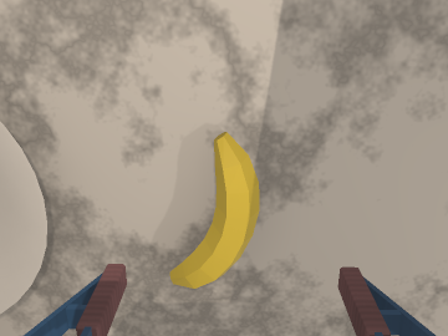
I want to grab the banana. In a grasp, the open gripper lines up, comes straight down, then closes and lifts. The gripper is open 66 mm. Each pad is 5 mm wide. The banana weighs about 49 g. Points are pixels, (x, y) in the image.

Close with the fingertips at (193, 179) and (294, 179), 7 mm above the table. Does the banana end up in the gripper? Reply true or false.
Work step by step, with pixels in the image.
Way in: clear.
The fingers overlap it by 17 mm from their tips.
Width at the pads: 27 mm
Once gripped, the pads press on it head-on.
Weight: about 49 g
Center of mass: (223, 225), 32 mm horizontally from the middle of where it's gripped
The pads can hold that.
Answer: true
